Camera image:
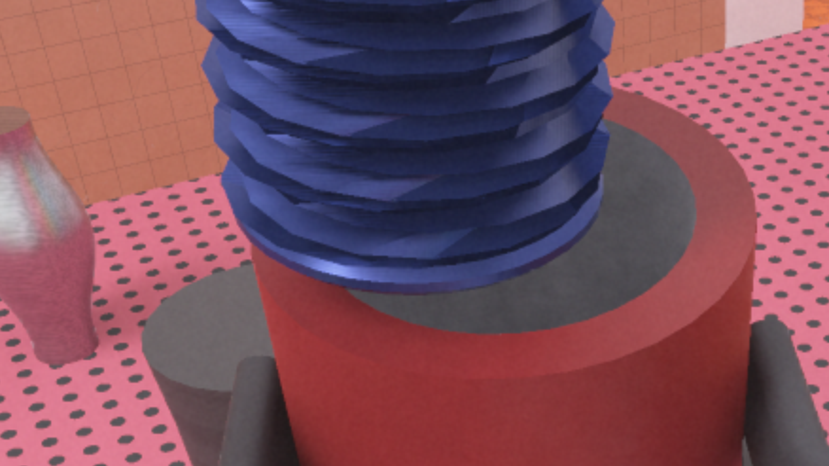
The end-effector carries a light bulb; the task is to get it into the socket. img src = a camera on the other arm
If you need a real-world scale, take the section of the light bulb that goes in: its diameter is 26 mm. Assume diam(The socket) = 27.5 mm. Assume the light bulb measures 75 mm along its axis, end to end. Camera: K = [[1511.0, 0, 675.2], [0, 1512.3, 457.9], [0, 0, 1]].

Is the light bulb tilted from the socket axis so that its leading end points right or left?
left
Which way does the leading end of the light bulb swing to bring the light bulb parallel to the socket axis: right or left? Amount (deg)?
right, 3.3°
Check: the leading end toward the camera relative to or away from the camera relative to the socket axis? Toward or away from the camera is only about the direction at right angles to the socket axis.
toward
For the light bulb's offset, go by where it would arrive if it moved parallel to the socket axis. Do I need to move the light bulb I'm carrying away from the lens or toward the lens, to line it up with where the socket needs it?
I need to move it away from the lens.
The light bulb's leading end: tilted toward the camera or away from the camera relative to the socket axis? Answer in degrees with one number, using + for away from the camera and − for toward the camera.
-4.1
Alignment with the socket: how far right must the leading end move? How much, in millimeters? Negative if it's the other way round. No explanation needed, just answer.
5.8
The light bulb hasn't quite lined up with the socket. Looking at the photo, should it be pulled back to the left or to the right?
It should be pulled back to the right.
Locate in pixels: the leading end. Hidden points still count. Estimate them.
(420, 196)
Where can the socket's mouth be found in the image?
(506, 209)
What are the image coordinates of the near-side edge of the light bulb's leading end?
(427, 294)
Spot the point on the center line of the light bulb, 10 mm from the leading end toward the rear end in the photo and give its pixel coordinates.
(412, 60)
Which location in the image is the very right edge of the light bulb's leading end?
(591, 191)
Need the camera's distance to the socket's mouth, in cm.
11.1 cm
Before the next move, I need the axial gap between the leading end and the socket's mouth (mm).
3.8 mm
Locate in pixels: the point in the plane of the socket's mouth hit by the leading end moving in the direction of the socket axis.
(426, 240)
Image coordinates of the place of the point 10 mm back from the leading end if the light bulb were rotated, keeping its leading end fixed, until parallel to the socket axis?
(403, 66)
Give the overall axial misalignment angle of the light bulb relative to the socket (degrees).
5.2°
